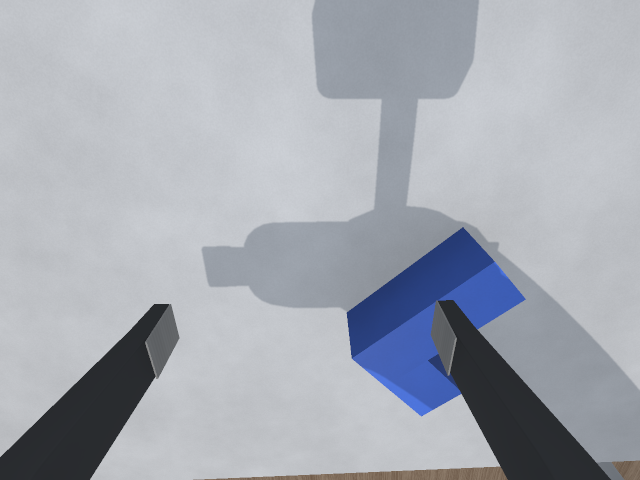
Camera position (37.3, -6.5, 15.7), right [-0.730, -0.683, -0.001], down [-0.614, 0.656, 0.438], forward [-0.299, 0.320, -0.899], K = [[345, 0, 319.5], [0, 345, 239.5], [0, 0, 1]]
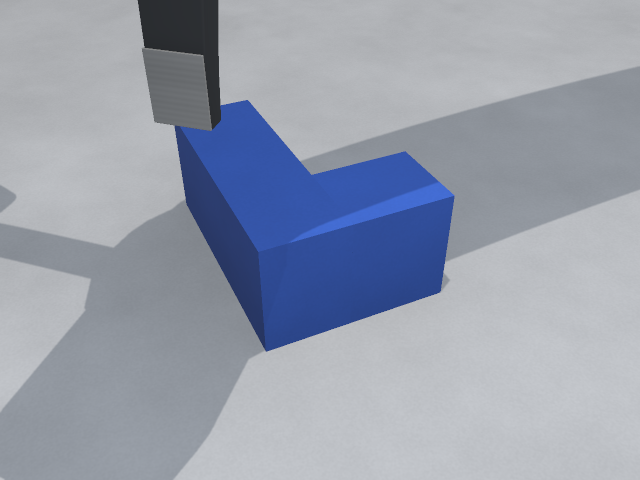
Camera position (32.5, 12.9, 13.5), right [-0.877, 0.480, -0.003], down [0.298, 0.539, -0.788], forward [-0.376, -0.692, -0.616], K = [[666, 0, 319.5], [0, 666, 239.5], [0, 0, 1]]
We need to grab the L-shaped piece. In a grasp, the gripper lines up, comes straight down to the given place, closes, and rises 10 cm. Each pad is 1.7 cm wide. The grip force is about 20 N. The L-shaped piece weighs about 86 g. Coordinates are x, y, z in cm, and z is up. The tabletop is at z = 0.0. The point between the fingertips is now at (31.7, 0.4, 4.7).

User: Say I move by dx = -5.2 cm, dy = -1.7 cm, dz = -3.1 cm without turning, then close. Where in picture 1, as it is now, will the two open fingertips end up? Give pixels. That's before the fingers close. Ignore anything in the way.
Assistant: (303, 318) and (505, 315)

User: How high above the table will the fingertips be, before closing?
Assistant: 1.6 cm

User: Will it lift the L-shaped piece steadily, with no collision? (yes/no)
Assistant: yes
